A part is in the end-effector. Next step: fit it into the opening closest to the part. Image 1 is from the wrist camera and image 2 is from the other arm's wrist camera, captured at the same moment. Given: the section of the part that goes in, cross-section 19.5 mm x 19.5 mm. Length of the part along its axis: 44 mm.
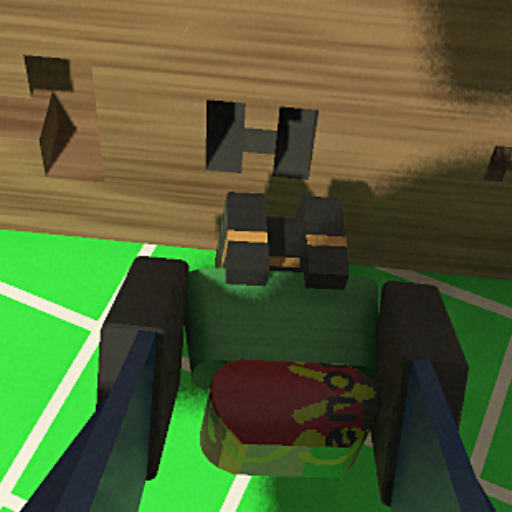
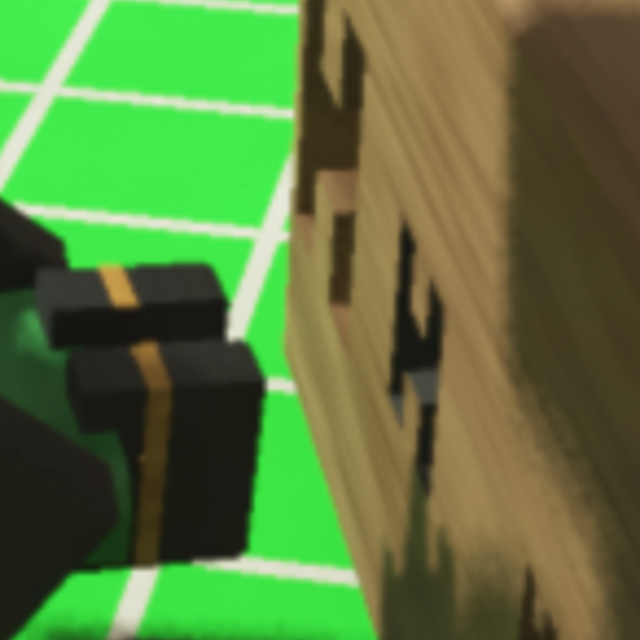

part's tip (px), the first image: (275, 227)
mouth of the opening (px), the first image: (259, 141)
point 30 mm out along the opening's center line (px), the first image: (244, 277)
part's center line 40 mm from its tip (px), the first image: (288, 434)
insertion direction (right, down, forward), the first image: [0.11, -0.81, 0.58]
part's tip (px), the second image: (231, 408)
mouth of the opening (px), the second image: (415, 355)
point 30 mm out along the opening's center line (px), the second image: (90, 369)
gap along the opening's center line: 17.7 mm
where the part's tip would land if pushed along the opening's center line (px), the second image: (423, 399)
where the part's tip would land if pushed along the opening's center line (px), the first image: (282, 151)

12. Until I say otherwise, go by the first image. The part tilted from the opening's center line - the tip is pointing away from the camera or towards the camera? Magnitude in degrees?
away, 2.0°

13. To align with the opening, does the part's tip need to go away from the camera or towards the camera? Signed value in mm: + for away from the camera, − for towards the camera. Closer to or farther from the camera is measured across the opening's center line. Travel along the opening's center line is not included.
-2.2

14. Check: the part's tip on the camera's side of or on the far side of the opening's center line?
far side

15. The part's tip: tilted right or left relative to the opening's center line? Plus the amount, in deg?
left, 7.0°

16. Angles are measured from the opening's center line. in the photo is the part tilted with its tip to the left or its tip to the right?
left

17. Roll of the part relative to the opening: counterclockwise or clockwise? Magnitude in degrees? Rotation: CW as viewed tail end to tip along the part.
clockwise, 5.0°

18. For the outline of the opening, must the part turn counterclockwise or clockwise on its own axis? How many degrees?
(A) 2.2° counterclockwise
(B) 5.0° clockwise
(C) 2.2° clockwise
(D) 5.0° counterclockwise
D

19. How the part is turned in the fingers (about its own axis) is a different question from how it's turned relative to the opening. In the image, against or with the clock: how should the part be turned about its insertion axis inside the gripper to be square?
against the clock

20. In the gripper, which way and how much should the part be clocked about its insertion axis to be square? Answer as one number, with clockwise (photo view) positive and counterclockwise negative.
-4.9°

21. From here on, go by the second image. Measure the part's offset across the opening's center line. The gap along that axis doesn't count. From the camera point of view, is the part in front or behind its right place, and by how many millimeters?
In front, 2.7 mm

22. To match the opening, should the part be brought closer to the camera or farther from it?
Farther
